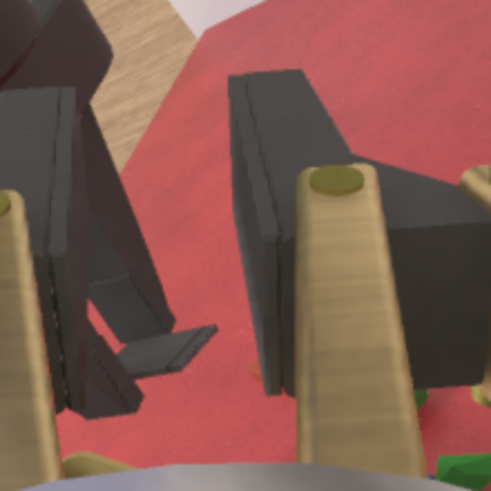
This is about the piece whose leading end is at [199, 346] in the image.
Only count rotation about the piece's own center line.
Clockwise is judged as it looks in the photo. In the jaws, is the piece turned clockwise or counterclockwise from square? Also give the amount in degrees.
17° clockwise
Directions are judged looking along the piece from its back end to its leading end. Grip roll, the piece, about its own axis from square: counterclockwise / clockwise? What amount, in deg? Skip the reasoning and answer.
17° counterclockwise
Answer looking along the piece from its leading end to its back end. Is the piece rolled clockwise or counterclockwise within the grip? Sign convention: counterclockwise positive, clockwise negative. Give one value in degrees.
-17
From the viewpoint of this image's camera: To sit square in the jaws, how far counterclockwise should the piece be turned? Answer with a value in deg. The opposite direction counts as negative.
17
